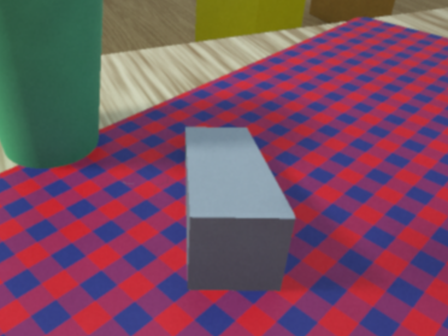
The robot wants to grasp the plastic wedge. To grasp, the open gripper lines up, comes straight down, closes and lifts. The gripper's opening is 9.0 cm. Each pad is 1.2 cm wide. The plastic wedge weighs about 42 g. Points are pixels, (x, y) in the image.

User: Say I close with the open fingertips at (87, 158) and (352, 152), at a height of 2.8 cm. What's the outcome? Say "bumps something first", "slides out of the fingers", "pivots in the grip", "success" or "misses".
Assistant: misses
